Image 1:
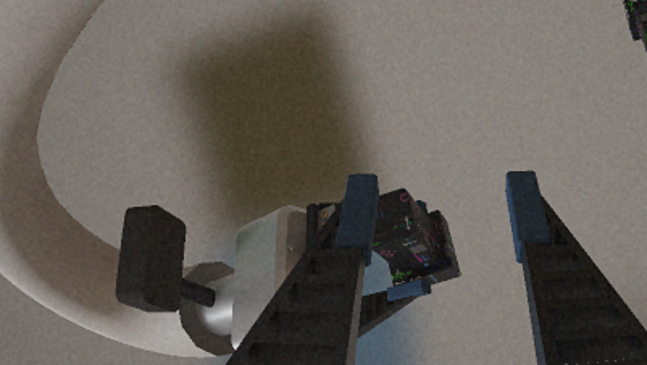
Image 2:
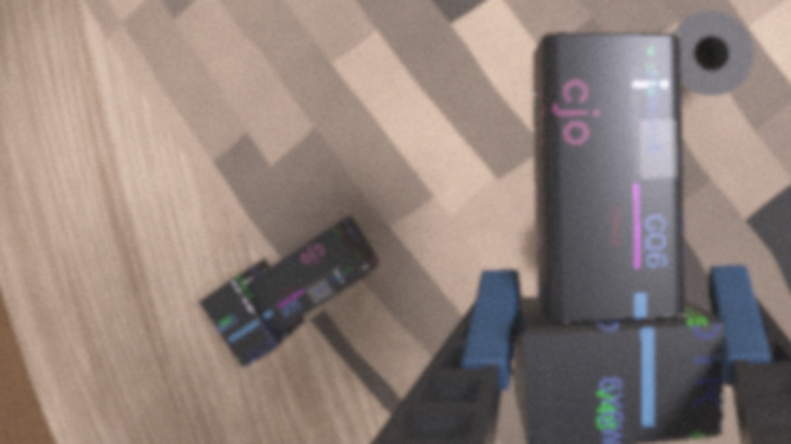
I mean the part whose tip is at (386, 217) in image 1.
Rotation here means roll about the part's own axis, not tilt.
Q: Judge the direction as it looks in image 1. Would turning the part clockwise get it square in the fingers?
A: yes
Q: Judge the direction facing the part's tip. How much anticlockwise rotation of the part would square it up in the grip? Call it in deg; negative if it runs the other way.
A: -11
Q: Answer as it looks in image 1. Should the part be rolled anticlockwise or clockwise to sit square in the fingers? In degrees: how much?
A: clockwise, 11°
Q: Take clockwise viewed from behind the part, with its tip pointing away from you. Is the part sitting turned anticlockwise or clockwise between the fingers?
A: clockwise
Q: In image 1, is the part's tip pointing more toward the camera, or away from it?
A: toward
